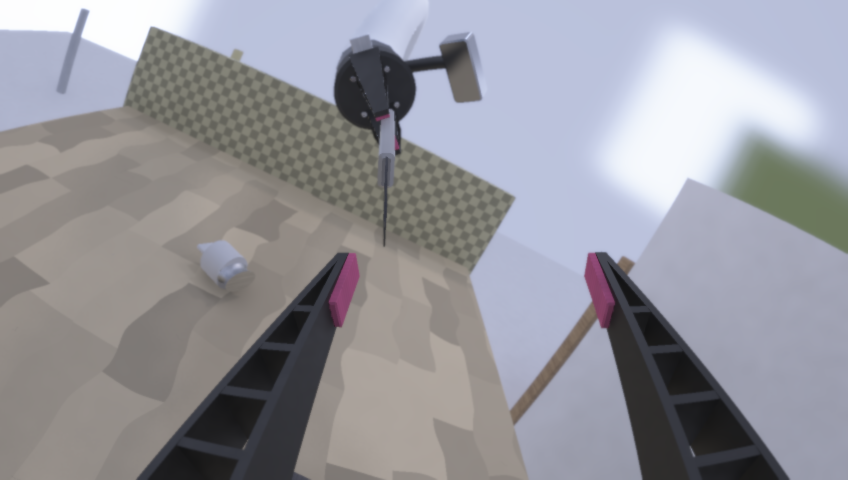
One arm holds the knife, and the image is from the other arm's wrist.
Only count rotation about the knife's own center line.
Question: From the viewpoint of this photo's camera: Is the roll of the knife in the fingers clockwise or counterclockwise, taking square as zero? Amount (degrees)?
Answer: Clockwise, 18.4°
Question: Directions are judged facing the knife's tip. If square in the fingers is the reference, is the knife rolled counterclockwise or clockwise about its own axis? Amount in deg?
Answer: Clockwise, 18.4°
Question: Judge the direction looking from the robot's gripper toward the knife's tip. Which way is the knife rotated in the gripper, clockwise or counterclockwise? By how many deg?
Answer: Counterclockwise, 18.4°
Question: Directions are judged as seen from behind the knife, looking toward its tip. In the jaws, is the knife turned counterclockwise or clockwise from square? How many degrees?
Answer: Counterclockwise, 18.4°
